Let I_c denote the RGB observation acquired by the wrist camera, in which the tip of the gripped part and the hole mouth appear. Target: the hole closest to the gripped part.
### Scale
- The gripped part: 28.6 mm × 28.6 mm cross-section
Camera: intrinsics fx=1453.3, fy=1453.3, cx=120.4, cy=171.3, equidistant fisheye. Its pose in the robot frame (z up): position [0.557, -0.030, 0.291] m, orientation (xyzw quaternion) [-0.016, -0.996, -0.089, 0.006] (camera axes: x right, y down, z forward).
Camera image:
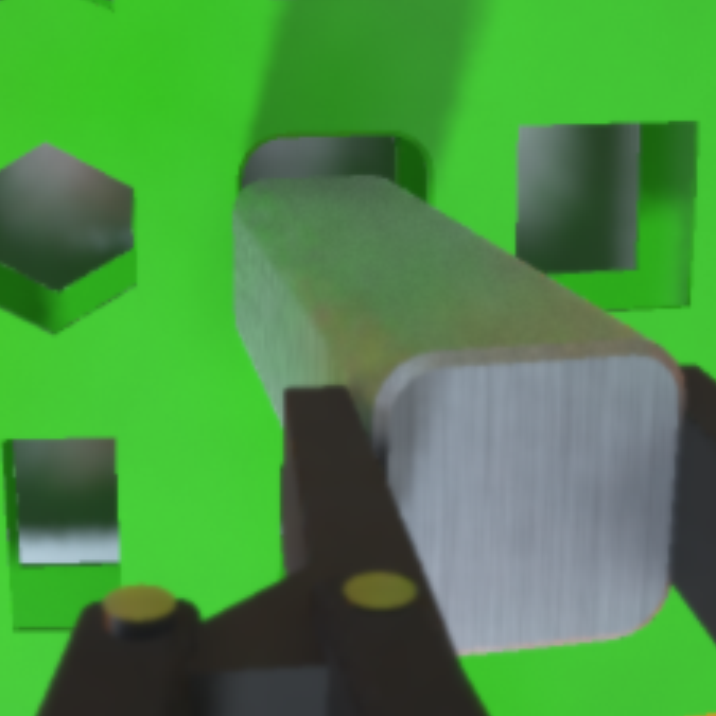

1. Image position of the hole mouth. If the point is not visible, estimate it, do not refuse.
(336, 230)
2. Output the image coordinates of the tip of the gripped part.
(318, 261)
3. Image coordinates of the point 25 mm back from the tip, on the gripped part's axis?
(344, 291)
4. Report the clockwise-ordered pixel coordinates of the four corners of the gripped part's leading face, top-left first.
(238, 186), (394, 180), (395, 334), (241, 341)
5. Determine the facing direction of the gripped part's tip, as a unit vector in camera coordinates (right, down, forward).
[-0.02, -0.12, 0.99]
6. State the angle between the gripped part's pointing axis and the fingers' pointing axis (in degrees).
5.8
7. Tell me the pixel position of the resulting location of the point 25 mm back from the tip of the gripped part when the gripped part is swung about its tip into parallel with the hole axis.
(342, 300)
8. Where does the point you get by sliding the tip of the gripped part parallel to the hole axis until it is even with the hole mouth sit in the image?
(316, 258)
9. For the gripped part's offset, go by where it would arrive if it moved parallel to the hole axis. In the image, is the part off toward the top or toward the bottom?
Bottom
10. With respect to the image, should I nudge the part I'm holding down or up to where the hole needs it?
up
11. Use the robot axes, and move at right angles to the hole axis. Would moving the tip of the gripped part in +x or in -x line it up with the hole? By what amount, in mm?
3.5 mm -x
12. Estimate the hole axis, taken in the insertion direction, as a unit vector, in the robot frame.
[0.00, 0.00, -1.00]
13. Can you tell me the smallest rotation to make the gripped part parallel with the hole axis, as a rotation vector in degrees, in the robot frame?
[-3, 1, 0]
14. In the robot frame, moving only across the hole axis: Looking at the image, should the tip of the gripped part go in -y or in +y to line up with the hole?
-y
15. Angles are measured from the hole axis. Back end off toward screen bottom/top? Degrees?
Toward screen top, 3.4°
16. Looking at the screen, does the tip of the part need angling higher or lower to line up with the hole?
Higher
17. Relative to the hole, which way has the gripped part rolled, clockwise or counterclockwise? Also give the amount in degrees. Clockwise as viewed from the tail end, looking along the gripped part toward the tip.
0.0 degrees
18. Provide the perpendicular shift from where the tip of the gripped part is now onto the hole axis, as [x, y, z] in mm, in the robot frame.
[-3.5, -4.7, 0.0]
